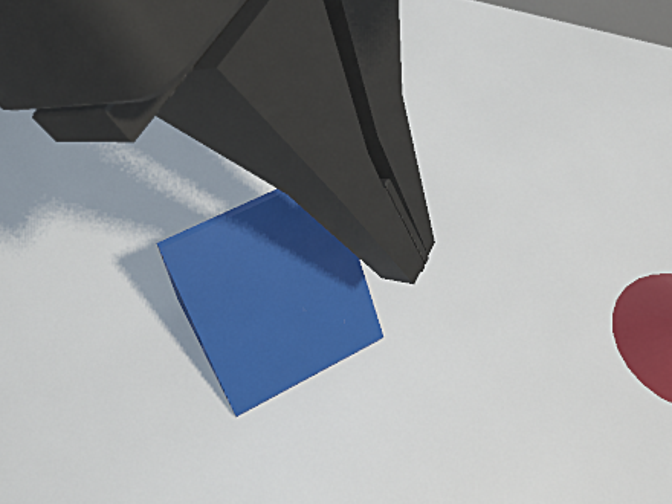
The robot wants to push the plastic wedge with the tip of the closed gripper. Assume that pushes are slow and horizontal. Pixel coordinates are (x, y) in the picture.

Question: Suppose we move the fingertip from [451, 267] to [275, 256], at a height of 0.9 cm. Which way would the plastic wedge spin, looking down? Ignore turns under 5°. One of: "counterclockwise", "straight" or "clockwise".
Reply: counterclockwise
